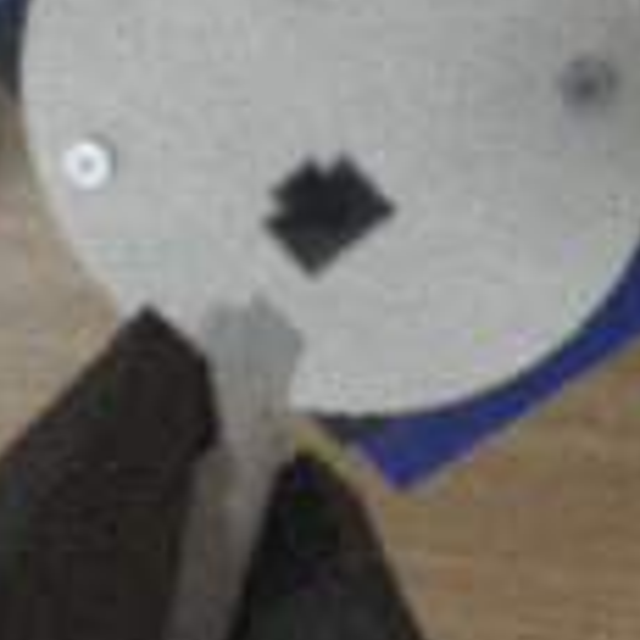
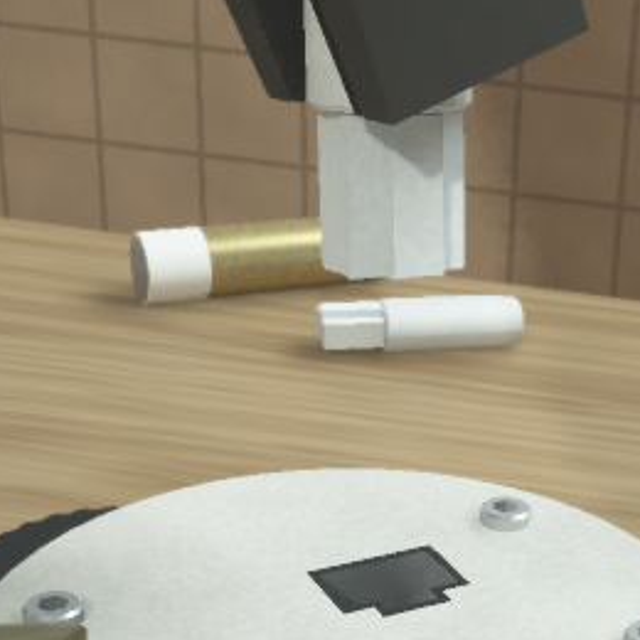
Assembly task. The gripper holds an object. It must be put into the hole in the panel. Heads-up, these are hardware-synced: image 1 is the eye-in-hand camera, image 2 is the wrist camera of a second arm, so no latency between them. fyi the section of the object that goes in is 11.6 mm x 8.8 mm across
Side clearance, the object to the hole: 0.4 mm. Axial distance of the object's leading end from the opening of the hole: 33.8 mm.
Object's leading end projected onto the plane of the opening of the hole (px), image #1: [328, 216]
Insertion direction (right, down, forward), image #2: [-0.08, 0.89, 0.45]
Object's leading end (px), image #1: [244, 345]
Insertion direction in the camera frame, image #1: [0.34, -0.51, 0.79]
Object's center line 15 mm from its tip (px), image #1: [211, 435]
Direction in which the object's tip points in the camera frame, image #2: [-0.03, 0.95, 0.31]
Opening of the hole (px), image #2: [388, 578]
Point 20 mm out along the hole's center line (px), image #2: [392, 402]
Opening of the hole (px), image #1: [327, 217]
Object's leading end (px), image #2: [393, 269]
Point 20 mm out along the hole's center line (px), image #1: [280, 289]
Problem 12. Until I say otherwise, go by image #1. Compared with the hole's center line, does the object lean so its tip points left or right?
Left
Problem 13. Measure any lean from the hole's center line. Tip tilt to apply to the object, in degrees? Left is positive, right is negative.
-5°
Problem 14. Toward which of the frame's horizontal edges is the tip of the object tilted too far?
Toward the top edge
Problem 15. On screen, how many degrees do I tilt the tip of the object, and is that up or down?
7°, down
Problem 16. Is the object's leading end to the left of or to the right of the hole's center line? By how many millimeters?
0 mm
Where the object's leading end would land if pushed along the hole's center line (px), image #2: [387, 578]
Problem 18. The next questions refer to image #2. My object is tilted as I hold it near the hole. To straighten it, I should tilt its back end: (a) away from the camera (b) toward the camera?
b
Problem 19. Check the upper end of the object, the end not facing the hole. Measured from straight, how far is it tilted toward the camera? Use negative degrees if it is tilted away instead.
-9°
